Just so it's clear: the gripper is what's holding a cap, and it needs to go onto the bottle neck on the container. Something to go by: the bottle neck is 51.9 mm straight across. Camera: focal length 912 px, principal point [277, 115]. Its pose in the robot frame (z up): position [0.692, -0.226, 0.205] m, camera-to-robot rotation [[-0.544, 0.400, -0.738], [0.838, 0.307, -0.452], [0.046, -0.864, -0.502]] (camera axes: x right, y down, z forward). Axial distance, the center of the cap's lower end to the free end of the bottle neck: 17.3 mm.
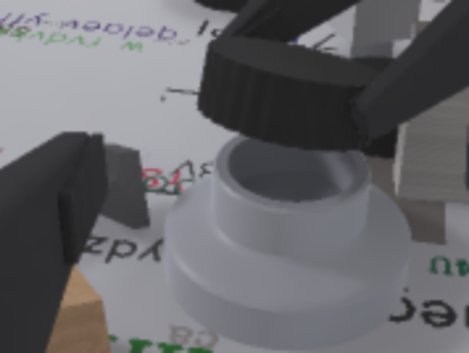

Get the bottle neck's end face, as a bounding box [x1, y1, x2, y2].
[216, 125, 367, 209]
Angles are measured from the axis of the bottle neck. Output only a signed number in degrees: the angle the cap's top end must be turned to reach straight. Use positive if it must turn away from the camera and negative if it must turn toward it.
-16
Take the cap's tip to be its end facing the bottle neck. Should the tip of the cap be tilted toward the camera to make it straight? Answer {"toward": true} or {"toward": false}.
{"toward": false}
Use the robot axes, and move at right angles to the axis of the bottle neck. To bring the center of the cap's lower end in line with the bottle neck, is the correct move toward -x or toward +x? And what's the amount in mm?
-x, 3.7 mm
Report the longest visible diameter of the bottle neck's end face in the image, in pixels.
152 px
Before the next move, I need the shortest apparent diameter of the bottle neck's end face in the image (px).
83 px
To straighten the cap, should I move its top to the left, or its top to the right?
Top to the left
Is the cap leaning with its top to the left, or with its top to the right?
Top to the right
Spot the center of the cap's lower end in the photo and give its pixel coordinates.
[284, 121]
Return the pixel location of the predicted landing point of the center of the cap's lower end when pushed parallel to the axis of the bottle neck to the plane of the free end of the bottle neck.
[281, 167]
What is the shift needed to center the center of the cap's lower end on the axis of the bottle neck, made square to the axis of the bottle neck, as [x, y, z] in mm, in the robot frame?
[-3.7, 1.7, 0.0]
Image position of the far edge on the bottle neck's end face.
[294, 125]
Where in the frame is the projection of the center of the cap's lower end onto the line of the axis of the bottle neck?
[295, 118]
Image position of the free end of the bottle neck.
[292, 164]
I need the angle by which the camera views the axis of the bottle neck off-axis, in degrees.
57 degrees
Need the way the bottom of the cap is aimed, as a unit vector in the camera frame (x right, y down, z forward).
[-0.20, 0.95, 0.24]
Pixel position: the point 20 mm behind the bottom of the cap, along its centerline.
[297, 60]
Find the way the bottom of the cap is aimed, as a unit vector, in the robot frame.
[0.31, 0.01, -0.95]
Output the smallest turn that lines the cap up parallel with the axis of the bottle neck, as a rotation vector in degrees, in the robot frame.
[-1, 18, 0]
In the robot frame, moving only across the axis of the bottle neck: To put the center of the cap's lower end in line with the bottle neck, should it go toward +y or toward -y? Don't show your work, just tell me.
+y
